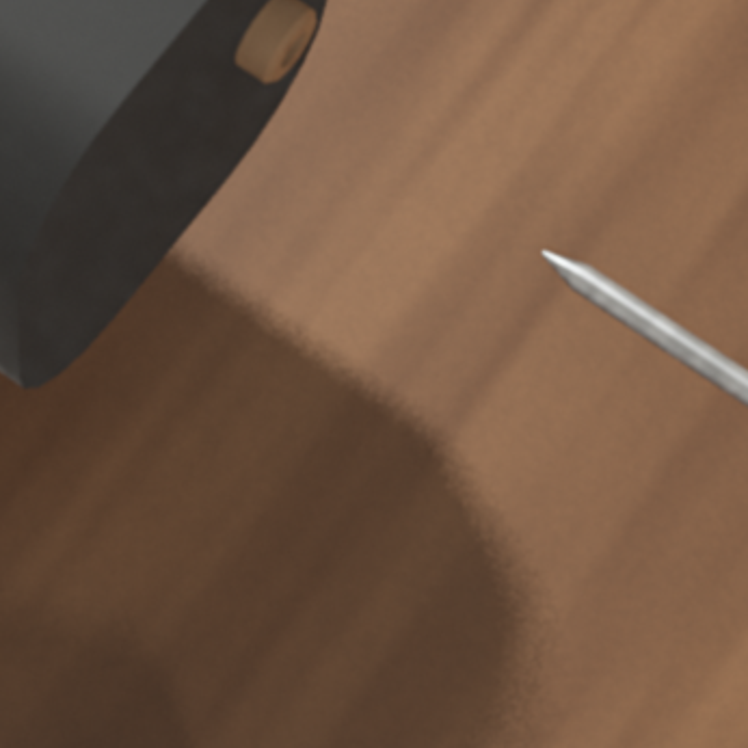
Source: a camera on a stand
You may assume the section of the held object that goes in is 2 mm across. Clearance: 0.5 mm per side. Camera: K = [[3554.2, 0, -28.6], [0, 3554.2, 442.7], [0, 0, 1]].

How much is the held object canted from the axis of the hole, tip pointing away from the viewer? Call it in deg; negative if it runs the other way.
-3

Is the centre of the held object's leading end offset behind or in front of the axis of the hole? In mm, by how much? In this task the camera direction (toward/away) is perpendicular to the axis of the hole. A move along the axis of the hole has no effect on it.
0.6 mm behind

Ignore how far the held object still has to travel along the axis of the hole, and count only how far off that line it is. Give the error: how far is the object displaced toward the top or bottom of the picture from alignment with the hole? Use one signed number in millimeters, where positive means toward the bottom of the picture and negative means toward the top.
+1.9 mm

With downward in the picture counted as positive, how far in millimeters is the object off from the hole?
+1.9 mm

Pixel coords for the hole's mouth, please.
(294, 49)

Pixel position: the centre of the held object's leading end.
(543, 252)

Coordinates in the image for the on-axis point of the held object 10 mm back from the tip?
(669, 336)

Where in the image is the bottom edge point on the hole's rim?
(281, 67)

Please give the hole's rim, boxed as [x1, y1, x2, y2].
[281, 31, 306, 67]

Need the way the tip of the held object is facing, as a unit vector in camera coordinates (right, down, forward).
[-0.80, -0.57, 0.18]

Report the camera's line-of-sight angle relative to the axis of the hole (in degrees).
78

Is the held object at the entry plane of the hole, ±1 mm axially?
no

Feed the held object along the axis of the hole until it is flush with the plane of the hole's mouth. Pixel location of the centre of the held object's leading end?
(279, 74)
